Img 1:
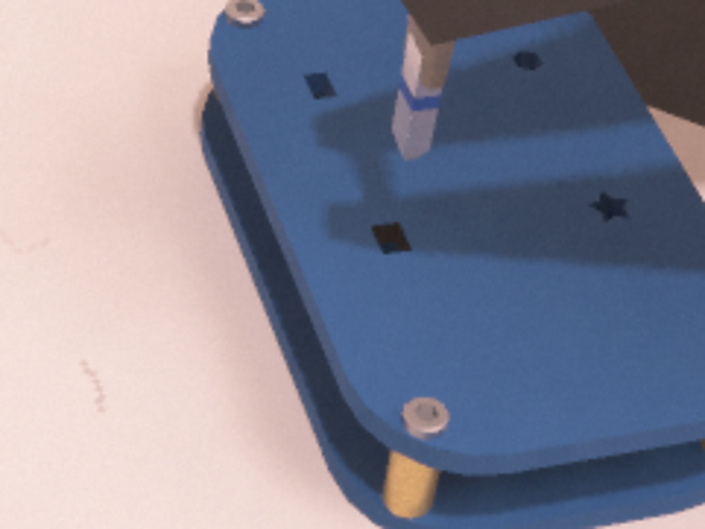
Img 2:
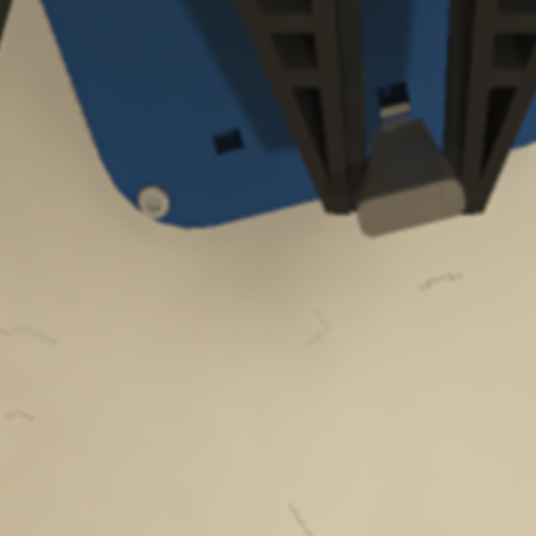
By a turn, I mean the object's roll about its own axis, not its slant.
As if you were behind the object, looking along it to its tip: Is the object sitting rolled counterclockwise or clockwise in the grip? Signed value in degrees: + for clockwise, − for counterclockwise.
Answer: -12.9
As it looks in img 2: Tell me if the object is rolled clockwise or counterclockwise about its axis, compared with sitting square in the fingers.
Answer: counterclockwise
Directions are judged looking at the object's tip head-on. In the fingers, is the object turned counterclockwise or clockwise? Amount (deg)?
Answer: 12.9° clockwise
